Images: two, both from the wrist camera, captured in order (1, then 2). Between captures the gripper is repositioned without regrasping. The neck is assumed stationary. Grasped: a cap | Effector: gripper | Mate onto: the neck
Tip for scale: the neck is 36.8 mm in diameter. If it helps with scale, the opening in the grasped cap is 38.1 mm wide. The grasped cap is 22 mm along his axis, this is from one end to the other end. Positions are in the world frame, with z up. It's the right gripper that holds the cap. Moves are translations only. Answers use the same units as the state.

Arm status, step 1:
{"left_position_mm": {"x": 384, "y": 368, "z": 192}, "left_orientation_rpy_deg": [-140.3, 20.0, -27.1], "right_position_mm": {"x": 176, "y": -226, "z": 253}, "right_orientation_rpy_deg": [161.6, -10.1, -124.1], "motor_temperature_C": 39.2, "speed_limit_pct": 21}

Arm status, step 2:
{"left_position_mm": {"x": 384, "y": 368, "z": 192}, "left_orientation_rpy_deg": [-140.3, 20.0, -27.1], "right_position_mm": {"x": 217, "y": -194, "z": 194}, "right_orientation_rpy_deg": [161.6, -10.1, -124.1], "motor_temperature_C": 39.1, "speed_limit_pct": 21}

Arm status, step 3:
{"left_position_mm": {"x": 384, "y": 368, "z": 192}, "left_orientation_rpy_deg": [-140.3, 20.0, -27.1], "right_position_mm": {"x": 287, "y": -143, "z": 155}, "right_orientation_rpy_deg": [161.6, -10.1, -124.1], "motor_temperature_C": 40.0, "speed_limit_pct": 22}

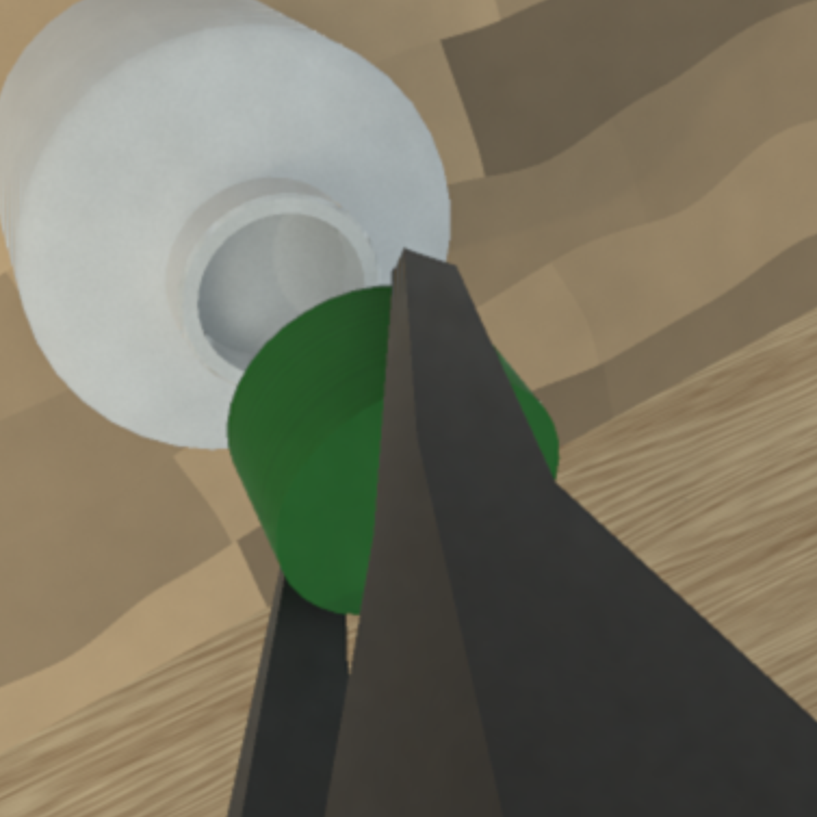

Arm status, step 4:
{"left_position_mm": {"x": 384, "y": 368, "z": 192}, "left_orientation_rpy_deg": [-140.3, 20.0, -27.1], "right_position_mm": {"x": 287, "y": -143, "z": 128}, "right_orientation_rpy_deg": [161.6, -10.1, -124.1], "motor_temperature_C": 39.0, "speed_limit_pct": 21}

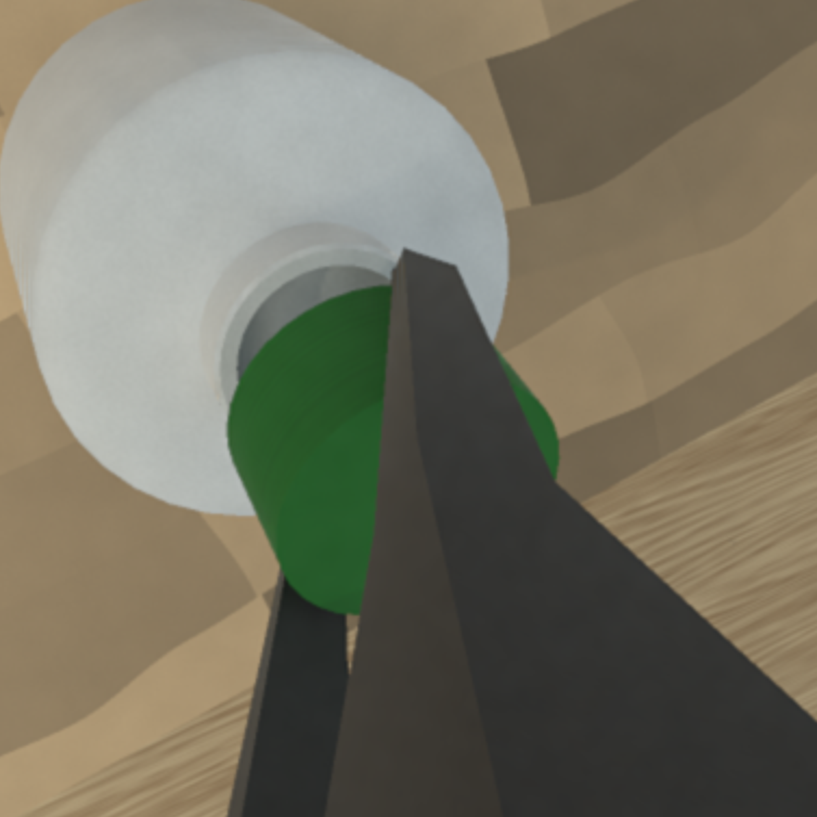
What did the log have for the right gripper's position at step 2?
{"x": 217, "y": -194, "z": 194}
